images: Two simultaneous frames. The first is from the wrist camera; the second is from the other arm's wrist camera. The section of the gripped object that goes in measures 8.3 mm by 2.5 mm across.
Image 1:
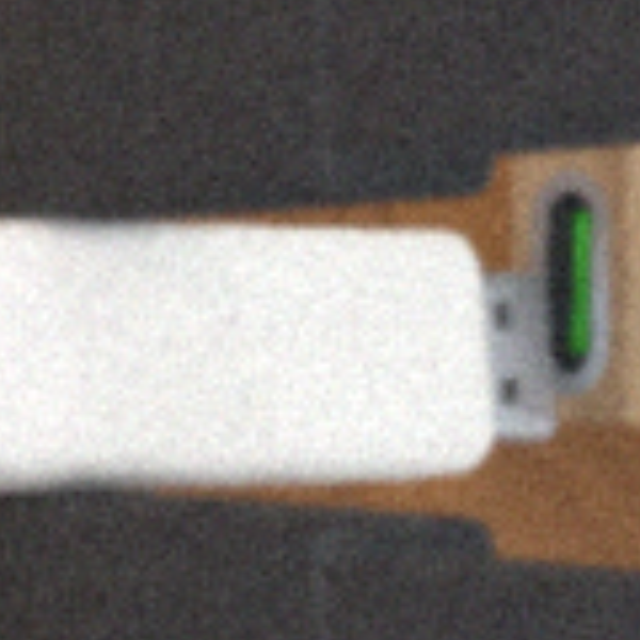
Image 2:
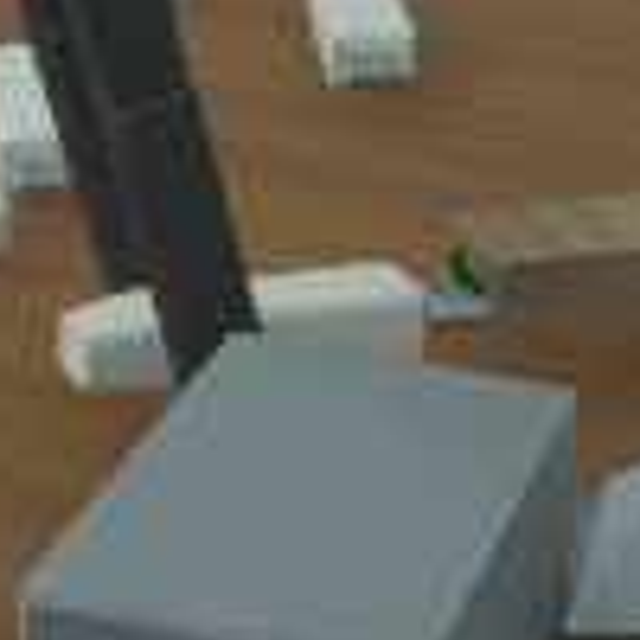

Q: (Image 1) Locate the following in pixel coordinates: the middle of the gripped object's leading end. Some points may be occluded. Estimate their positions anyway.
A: (534, 357)

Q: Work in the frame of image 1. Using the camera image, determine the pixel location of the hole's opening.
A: (569, 282)

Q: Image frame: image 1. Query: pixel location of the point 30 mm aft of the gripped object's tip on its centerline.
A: (54, 357)

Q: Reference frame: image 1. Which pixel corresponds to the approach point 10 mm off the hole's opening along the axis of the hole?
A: (421, 276)

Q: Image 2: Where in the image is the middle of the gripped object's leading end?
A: (472, 302)

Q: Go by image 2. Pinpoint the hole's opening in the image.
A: (467, 274)

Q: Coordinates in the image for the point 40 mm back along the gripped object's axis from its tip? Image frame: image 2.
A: (74, 351)

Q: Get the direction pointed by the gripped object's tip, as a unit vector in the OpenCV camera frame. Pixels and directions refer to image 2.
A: [0.90, -0.11, 0.42]

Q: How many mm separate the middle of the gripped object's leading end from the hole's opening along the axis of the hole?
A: 0.9 mm

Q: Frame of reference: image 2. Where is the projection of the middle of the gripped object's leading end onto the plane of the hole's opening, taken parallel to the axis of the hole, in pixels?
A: (481, 301)

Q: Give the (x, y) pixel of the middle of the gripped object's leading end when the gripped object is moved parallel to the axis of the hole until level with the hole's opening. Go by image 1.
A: (548, 357)

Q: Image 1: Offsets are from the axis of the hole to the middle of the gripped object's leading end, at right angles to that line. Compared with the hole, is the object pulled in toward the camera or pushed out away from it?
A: Pushed out

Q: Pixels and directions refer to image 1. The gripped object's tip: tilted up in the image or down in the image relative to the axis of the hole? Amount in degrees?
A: up, 1°

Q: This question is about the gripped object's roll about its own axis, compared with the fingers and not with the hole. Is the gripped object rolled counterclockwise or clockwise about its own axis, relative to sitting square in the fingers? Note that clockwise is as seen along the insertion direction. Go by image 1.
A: counterclockwise

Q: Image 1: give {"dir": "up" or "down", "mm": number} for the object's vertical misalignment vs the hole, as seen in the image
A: {"dir": "down", "mm": 3.6}

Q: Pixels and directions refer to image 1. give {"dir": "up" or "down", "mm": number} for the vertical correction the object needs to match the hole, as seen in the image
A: {"dir": "up", "mm": 3.6}

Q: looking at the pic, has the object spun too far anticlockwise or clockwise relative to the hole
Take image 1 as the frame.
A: anticlockwise
